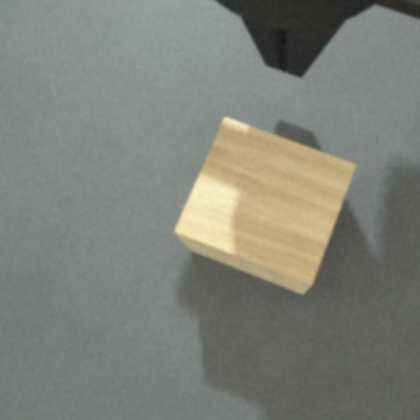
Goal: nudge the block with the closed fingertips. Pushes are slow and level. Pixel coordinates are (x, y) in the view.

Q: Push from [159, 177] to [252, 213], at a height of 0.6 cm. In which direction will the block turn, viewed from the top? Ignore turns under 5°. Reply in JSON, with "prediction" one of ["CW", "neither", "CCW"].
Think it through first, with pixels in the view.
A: In the view, it goes mostly right.
The center of mass is at [266, 211]. Projected to the push's height, it's at [266, 218].
The push's line passes through the center of mass.
Pushing right, through the center of mass, slides it with almost no turn.
Answer: {"prediction": "neither"}
